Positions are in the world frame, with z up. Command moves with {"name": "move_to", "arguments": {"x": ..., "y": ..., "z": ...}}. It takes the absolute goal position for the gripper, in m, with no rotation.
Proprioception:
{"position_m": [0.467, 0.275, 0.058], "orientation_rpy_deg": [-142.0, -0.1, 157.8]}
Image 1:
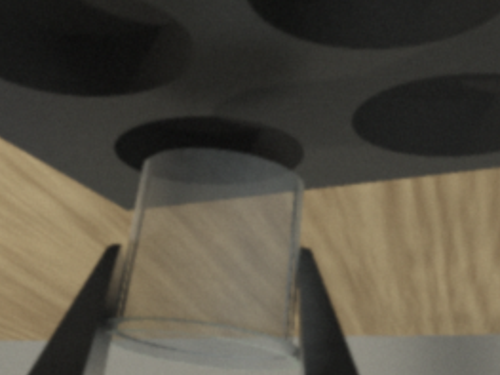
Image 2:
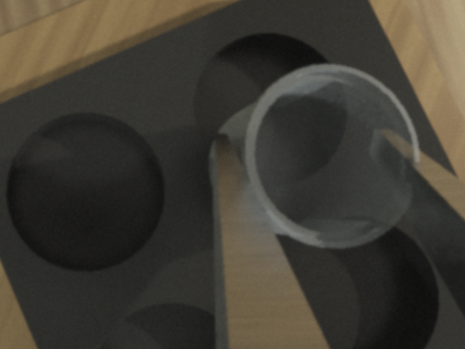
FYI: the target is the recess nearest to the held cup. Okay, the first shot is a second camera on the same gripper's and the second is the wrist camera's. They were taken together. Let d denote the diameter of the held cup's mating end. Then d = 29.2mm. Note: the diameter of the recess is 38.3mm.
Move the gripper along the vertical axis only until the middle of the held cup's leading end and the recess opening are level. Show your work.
Now at [0.467, 0.275, 0.058]
Move by [0.000, 0.000, -0.011]
x: 0.467 + 0.000 = 0.467
y: 0.275 + 0.000 = 0.275
z: 0.058 - 0.011 = 0.047
Final answer: {"name": "move_to", "arguments": {"x": 0.467, "y": 0.275, "z": 0.047}}
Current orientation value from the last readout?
[-142.0, -0.1, 157.8]
